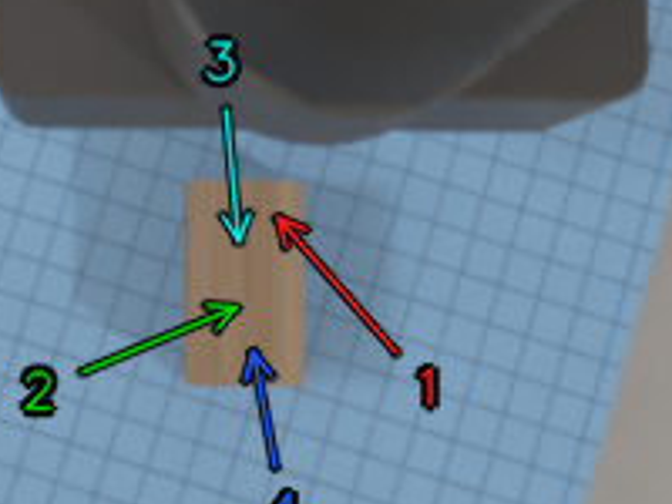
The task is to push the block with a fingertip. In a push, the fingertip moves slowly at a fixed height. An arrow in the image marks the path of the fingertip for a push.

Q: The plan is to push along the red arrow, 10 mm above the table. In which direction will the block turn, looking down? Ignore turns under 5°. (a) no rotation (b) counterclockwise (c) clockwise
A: b
